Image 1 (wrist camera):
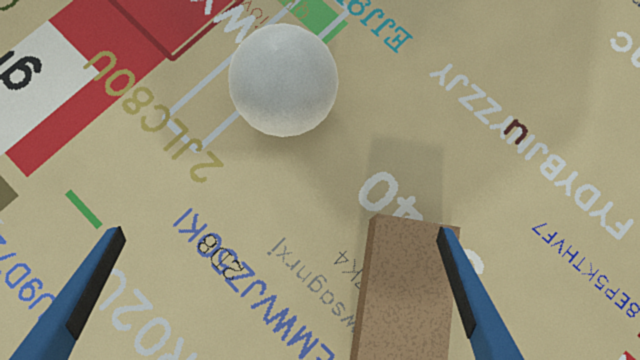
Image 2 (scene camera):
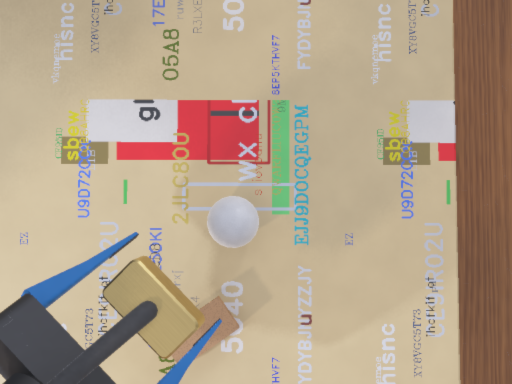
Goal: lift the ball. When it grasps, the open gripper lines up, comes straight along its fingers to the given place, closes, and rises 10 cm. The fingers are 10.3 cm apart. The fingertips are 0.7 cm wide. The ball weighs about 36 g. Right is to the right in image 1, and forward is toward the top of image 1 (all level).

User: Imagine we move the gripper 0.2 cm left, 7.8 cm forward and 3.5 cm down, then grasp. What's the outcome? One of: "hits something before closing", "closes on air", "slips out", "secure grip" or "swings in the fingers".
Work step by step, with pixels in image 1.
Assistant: Open fingertips: (171, 63) and (399, 65)
Their height above the table: 2.4 cm
Way in: clear.
The fingers overlap it by 3.1 cm from their tips.
Width at the pads: 4.7 cm
Once gripped, the pads press on it about 15° from head-on.
Weight: about 36 g
Center of mass: (283, 82)
The pads can hold that.
Answer: secure grip

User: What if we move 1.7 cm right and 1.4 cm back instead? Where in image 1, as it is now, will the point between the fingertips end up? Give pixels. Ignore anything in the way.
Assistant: (334, 278)

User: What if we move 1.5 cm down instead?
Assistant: (284, 236)

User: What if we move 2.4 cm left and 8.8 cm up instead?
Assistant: (19, 178)
